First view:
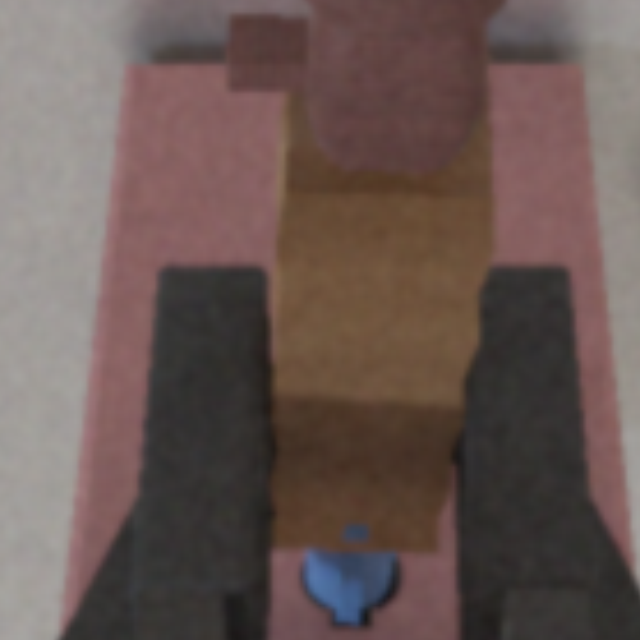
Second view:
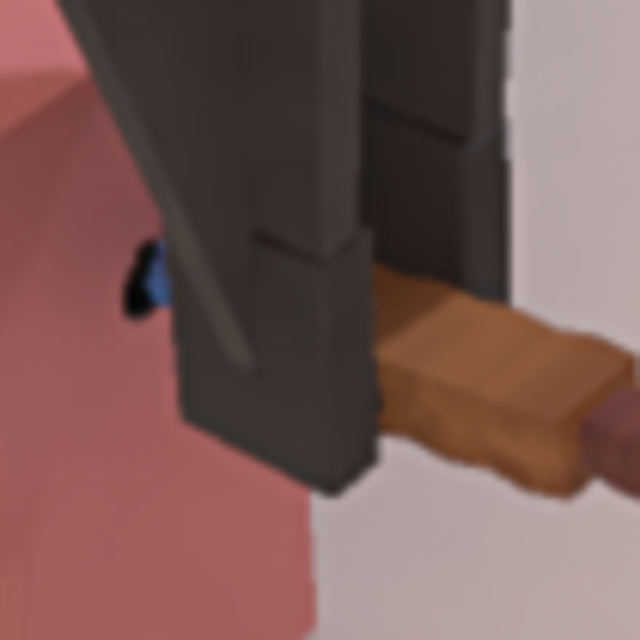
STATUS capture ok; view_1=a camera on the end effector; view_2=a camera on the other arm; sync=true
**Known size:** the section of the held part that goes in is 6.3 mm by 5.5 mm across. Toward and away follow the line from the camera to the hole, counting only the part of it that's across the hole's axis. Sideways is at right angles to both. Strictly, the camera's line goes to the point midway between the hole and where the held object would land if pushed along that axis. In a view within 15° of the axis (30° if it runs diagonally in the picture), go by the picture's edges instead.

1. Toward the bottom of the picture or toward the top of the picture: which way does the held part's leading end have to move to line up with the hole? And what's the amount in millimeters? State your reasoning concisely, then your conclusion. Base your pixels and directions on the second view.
Tip at [173, 275], hole at [148, 283]
Gap along the axis ≈ 2.7 mm
Pushed straight in, it lands at [149, 263]
Its miss has a component of 18.1 px toward the top of the picture
Scale that way ≈ 12.38 px/mm
Offset = 18.1 / 12.38 = 1.5 mm
Final answer: 1.5 mm down

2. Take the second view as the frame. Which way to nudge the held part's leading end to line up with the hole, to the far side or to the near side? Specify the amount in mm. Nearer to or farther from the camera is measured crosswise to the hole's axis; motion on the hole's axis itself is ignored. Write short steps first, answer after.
The second view: tip at [173, 275], hole at [148, 283]
The first view: tip at [347, 573], hole at [351, 574]
Let g be the gap along the axis, d the offset away from the second view's camera, and s the offset downward in the second view
s ≈ -1.5 mm
In the second view it looks 1.5 mm out along the axis: 0.82 g + 0.57 d = 1.5
In the first view it looks -0.3 mm across the axis (right is positive): -0.67 d + 0.74 s = -0.3
Solving: g = 2.7 mm, d = -1.2 mm
Final answer: 1.2 mm to the far side

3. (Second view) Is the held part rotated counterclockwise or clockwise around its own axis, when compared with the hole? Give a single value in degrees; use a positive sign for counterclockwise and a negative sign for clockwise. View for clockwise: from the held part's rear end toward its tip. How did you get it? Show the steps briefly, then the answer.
Across its tip, its midline runs from [165, 241] to [181, 308]
Matched to the hole, that would run from [165, 241] to [181, 308]
So it's rolled about 0°
Final answer: 0

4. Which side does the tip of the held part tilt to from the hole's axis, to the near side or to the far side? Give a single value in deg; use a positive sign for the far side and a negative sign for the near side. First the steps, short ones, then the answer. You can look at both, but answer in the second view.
Tip at [173, 275]
30 mm back along its center line: [448, 372]
If it were straight, that would be at [467, 420]
The difference has a component of 31.7 px to the near side
At about 6.41 px/mm, that's 31.7 / 6.41 = 4.9 mm
Its rear end leans asin(4.9 / 30) = 9° that way, so its tip points to the far side
Final answer: 9
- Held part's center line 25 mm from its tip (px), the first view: [367, 366]
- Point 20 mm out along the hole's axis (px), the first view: [350, 370]
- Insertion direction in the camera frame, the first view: [0.00, 0.66, 0.75]
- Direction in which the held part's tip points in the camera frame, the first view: [-0.05, 0.51, 0.86]
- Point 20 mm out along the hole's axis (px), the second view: [336, 377]
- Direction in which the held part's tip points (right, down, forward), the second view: [-0.72, -0.18, 0.68]
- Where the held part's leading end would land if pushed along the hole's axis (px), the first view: [347, 598]
